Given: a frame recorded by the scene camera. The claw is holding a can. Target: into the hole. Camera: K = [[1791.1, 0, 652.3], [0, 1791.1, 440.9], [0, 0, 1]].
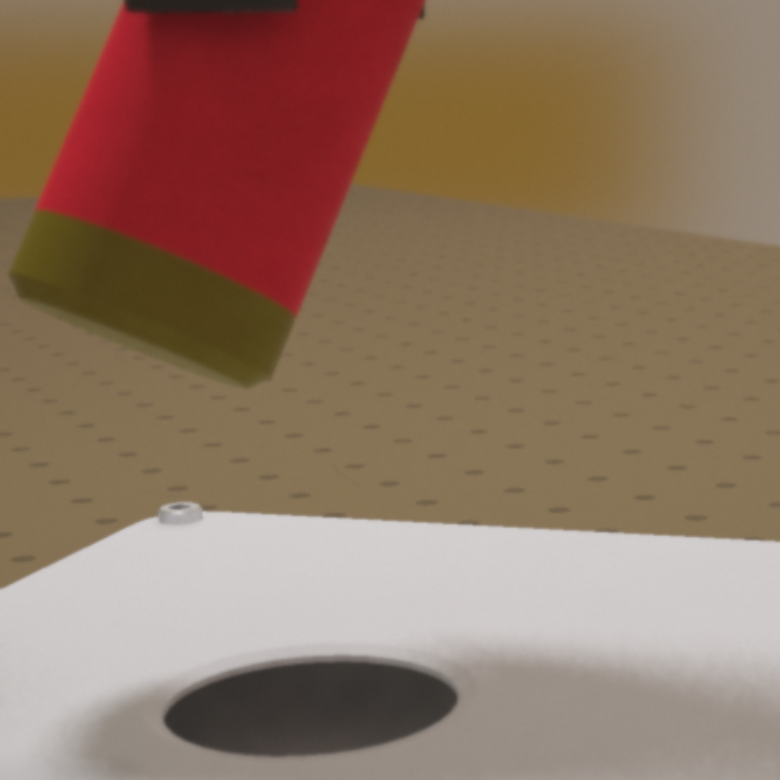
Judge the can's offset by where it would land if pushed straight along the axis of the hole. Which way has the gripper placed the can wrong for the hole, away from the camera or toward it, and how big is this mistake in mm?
Away from the camera, 9 mm.
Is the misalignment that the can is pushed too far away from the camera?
Yes
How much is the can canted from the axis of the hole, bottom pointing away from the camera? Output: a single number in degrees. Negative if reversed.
-13
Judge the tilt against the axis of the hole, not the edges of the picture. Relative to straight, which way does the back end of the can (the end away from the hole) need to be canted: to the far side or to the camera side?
Camera side
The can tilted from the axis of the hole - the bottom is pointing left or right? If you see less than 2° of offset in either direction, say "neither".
left
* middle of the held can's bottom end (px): (135, 344)
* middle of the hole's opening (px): (312, 694)
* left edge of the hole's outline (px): (161, 708)
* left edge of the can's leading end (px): (20, 299)
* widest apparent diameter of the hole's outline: 296 px
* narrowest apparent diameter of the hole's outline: 99 px
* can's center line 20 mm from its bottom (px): (206, 173)
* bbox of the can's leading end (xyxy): [20, 298, 247, 388]
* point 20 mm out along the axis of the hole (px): (303, 516)
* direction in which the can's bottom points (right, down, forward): [-0.35, 0.93, -0.11]
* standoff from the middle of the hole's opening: 38 mm
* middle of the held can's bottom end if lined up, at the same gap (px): (295, 350)
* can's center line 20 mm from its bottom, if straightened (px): (122, 155)
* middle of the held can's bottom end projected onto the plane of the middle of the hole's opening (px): (158, 682)
